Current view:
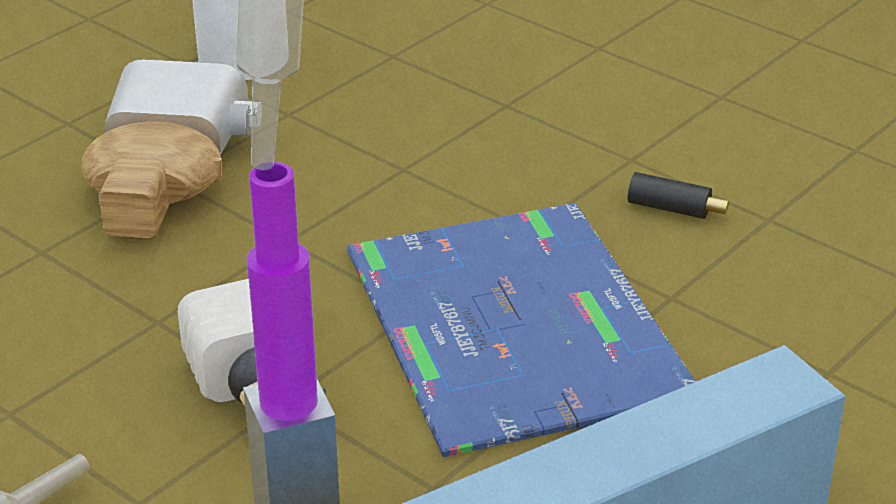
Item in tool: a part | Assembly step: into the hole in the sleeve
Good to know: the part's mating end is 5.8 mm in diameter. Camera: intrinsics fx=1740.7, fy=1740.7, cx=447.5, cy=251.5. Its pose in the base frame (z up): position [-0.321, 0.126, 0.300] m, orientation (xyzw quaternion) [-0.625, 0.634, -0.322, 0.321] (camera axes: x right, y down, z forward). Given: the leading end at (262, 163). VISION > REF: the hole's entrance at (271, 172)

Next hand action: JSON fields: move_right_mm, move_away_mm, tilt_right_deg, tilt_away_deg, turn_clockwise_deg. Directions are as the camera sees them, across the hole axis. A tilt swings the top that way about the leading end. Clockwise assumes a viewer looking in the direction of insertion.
{"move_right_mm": 1.7, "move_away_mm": -3.1, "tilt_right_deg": -6, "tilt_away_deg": 0, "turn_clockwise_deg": 0}

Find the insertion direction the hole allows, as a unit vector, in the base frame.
[0.00, 0.00, -1.00]

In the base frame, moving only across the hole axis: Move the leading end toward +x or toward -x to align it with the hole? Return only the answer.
-x

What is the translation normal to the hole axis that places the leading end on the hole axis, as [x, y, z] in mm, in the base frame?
[-2.9, -2.0, 0.0]

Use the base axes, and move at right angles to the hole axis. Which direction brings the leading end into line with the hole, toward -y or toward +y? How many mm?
2.0 mm -y
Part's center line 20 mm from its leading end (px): (266, 78)
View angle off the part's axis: 58°

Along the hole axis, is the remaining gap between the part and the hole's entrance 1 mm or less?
Yes
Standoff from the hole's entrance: 0.4 mm
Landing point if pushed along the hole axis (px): (262, 165)
